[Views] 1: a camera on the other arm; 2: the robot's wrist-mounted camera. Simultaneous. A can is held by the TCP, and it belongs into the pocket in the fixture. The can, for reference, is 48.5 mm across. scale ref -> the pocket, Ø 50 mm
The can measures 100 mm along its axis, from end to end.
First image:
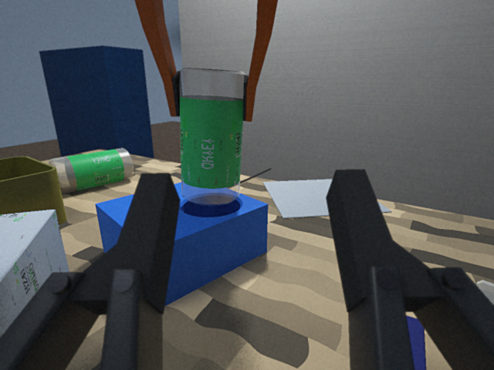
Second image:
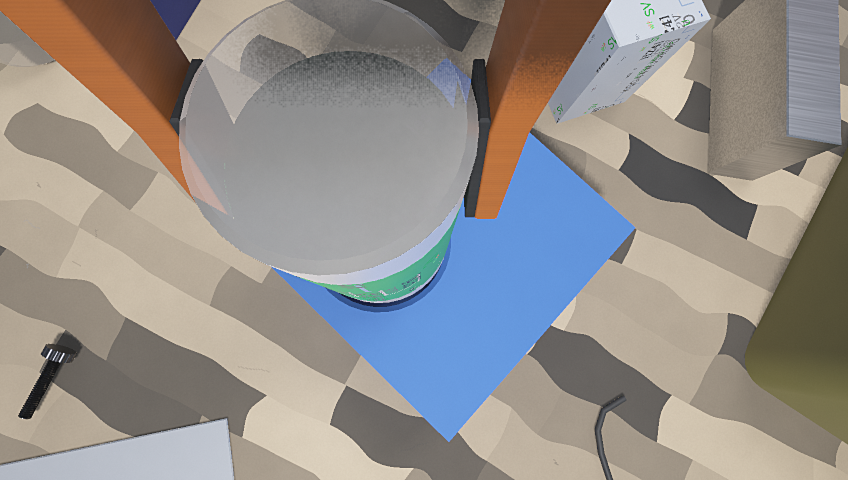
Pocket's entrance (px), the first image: (211, 203)
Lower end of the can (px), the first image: (210, 195)
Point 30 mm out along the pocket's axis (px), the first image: (210, 170)
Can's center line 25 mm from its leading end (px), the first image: (211, 166)
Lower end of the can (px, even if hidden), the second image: (380, 235)
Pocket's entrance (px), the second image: (380, 240)
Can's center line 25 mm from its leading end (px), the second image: (373, 221)
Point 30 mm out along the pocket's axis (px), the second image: (377, 224)
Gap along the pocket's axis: 8.1 mm
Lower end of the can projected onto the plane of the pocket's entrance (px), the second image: (381, 239)
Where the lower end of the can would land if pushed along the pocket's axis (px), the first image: (211, 203)
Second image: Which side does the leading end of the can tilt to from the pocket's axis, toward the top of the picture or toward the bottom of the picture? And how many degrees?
0.1° down
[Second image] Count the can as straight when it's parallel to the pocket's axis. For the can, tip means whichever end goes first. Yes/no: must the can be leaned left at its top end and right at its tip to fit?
no
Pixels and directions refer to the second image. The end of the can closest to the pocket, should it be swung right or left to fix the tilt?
It should be swung left.
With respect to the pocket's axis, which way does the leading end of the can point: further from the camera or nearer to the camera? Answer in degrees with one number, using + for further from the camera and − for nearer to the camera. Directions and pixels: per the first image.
0.7
